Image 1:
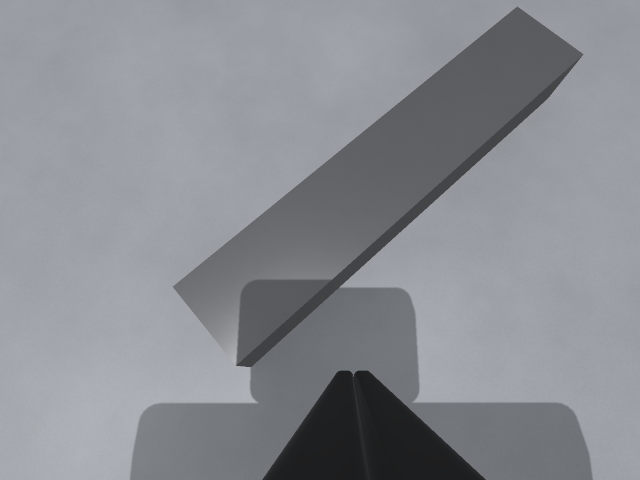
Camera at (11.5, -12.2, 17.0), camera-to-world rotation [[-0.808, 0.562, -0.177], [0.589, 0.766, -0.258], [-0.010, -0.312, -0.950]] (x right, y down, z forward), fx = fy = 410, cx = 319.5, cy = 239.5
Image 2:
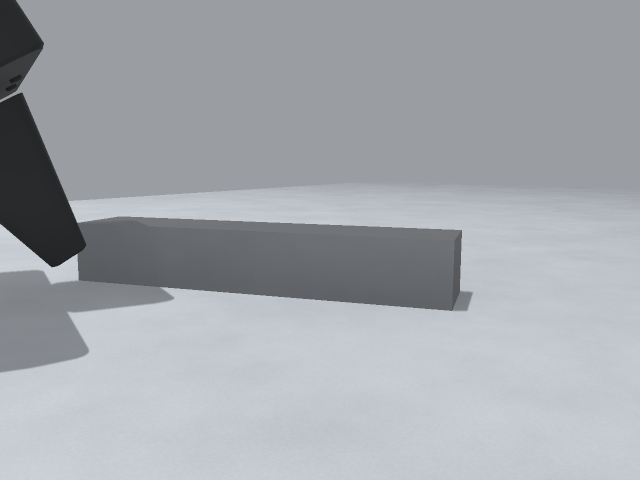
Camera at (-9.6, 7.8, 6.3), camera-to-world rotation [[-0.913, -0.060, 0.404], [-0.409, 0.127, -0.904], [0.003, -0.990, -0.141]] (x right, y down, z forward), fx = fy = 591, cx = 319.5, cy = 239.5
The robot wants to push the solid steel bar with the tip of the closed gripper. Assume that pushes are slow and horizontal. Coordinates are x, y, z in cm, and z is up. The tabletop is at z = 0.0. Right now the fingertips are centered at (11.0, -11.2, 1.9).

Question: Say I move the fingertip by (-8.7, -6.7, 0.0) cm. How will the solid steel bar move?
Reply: It slides along with almost no turn.

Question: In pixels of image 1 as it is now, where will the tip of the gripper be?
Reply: (419, 127)

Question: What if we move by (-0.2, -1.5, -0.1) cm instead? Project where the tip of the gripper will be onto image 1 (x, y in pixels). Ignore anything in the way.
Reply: (331, 351)

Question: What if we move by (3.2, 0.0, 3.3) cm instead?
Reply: (261, 475)
